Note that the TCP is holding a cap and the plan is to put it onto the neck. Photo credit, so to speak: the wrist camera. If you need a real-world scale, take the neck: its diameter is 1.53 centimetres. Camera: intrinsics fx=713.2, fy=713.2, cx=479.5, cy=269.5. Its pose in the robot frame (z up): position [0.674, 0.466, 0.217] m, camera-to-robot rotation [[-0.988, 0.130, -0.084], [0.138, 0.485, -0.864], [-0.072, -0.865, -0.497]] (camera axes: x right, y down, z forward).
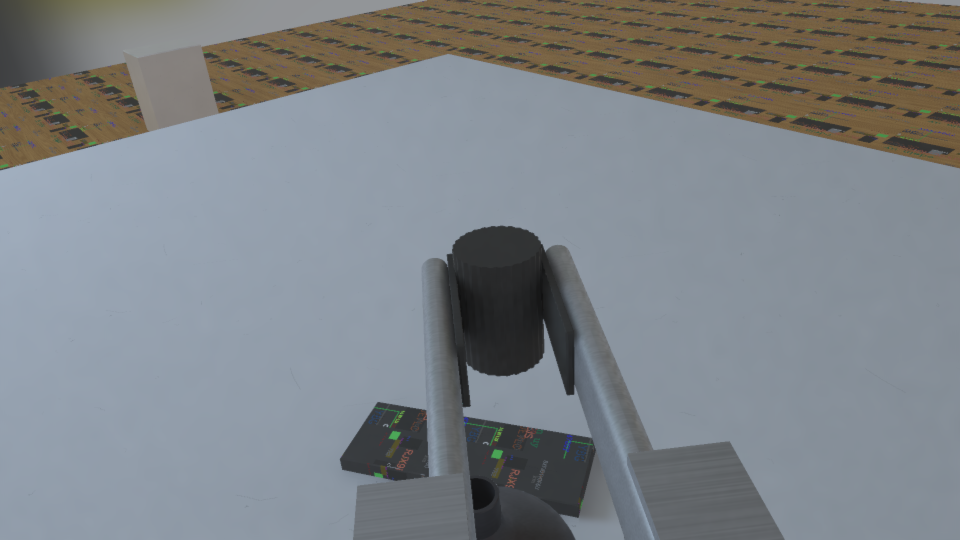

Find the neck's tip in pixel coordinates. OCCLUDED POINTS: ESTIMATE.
[474, 493]
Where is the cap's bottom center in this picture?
[503, 350]
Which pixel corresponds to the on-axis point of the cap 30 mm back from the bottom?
[496, 250]
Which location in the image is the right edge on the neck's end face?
[499, 491]
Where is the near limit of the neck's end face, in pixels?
[475, 513]
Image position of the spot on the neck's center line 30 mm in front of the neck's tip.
[466, 417]
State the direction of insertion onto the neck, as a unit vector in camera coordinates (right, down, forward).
[0.07, 0.86, 0.50]
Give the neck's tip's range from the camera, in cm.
22.5 cm
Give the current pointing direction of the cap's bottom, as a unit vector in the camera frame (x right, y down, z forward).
[0.07, 0.86, 0.50]
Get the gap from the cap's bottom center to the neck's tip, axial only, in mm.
52 mm
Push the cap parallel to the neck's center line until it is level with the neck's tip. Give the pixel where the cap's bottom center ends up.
[513, 492]
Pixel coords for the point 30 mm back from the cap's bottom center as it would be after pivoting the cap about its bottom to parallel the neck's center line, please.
[496, 250]
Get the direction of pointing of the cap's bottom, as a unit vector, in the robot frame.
[0.00, 0.00, -1.00]
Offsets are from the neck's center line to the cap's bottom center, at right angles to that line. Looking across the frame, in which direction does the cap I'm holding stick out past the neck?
To the right.
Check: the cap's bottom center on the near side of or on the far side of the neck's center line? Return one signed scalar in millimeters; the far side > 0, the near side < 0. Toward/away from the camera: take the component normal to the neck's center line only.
-1
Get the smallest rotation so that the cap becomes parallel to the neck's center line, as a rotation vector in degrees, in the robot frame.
[0, 0, 0]
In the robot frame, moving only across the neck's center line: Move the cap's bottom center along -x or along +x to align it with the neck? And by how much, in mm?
+x, 12 mm
